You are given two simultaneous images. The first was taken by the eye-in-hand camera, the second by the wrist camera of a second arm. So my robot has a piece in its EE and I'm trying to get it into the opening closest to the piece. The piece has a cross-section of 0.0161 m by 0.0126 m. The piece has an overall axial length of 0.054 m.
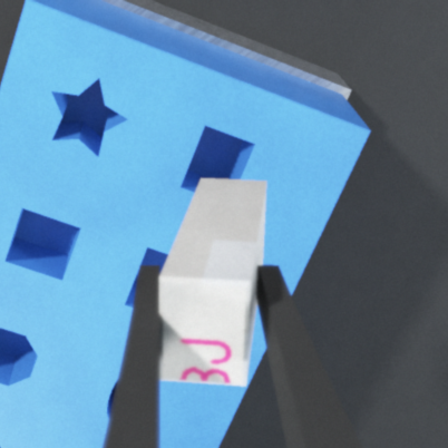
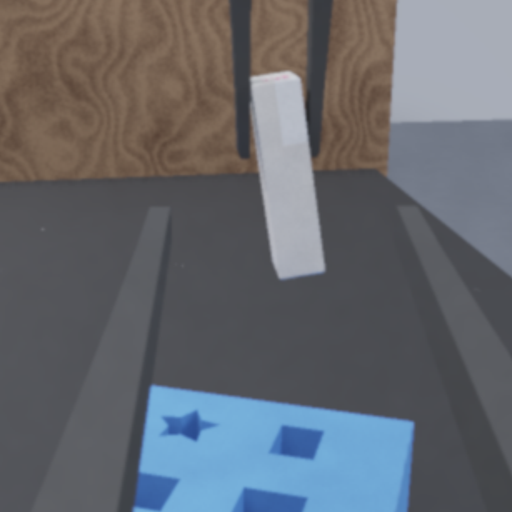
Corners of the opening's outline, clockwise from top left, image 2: (281, 424), (324, 430), (313, 460), (268, 453)
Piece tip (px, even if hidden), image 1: (232, 219)
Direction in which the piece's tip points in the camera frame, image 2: [0.15, 0.95, 0.29]
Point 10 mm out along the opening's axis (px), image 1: (219, 178)
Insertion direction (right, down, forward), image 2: [-0.01, 0.94, 0.33]
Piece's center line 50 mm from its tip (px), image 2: (273, 91)
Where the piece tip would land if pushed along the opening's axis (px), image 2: (294, 432)
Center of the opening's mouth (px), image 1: (217, 165)

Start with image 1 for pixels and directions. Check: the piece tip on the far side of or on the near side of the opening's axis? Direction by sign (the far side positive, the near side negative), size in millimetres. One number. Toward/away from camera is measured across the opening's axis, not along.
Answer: -5.5

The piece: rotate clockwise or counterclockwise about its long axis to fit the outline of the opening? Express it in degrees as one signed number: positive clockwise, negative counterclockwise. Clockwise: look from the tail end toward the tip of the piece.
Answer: +20.6

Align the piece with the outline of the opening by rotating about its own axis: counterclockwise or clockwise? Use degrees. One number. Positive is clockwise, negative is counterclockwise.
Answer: +20.6
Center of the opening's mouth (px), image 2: (297, 441)
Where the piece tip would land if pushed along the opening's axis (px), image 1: (217, 144)
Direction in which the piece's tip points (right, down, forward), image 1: [0.14, -0.39, 0.91]
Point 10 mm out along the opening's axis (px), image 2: (297, 411)
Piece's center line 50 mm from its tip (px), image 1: (205, 323)

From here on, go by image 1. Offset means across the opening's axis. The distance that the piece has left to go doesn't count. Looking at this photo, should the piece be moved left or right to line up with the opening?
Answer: It should be moved left.
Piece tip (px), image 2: (298, 267)
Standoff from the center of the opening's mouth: 52.7 mm
